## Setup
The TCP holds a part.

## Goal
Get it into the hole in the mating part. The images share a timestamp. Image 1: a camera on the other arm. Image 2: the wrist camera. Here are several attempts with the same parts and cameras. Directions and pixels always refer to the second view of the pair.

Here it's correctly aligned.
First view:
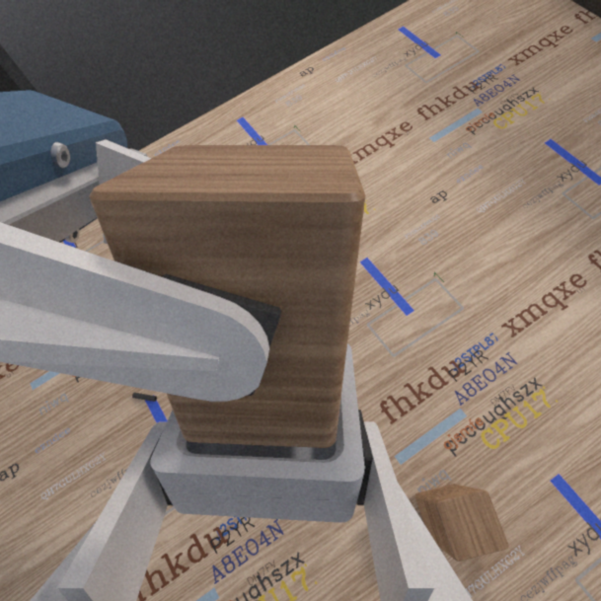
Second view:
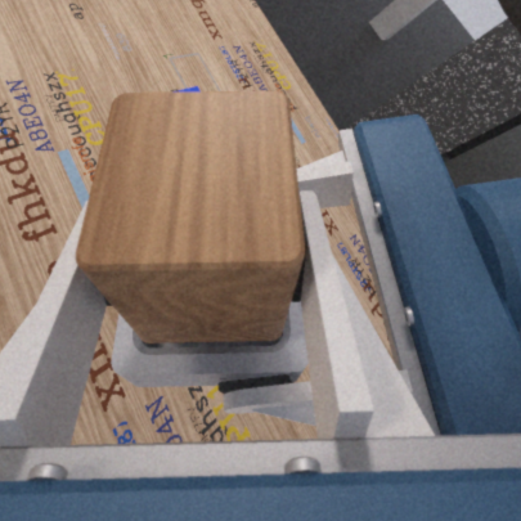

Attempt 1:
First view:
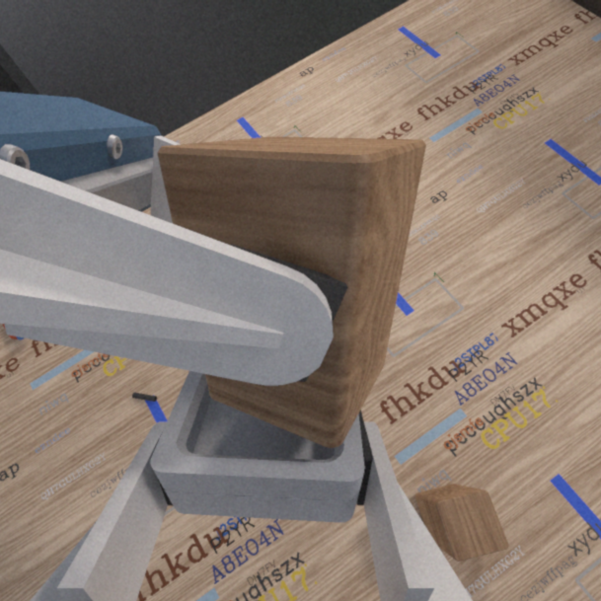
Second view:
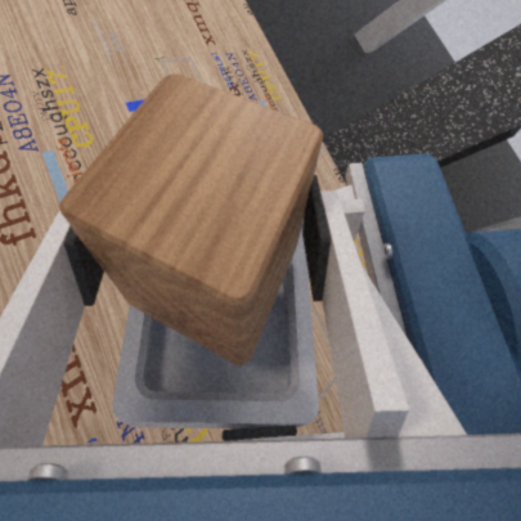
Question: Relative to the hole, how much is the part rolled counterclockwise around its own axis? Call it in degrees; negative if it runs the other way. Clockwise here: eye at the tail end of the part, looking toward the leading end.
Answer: -25

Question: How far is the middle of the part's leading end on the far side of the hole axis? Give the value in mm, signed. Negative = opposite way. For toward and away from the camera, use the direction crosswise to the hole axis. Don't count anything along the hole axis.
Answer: 10

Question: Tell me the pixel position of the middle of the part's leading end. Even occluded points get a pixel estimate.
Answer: (215, 267)

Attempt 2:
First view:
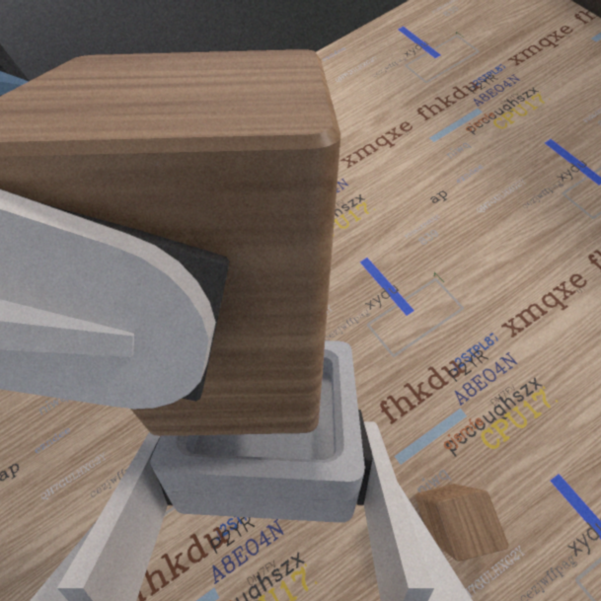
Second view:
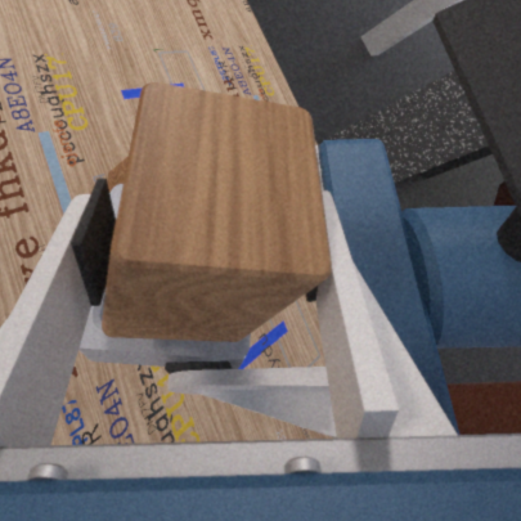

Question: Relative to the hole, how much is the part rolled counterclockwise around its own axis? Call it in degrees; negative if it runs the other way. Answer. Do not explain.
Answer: 4

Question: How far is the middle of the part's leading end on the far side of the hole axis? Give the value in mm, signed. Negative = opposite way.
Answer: -7

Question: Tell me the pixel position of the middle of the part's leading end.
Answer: (181, 265)

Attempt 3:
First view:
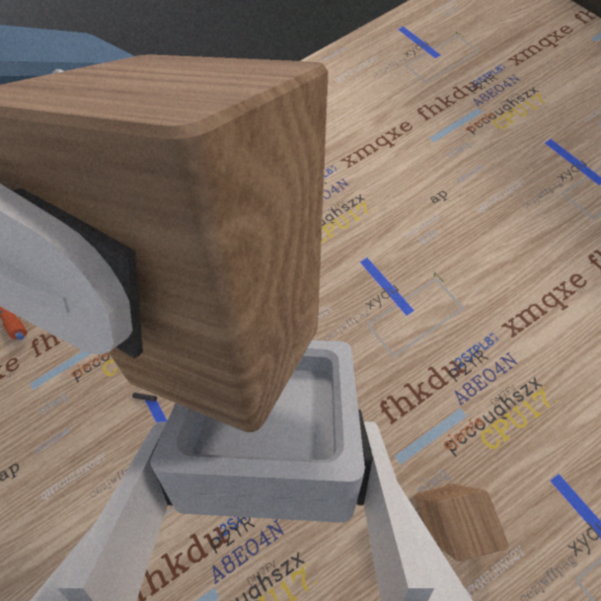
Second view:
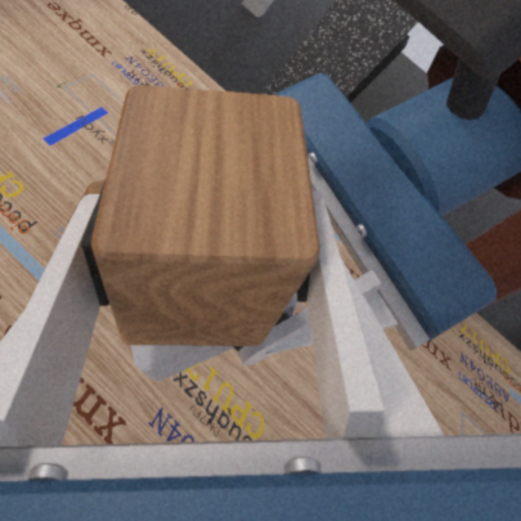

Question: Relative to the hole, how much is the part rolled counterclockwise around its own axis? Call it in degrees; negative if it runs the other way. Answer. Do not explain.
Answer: -21

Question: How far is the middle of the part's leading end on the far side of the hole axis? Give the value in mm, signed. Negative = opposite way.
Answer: -11

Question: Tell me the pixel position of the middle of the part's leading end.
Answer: (197, 271)
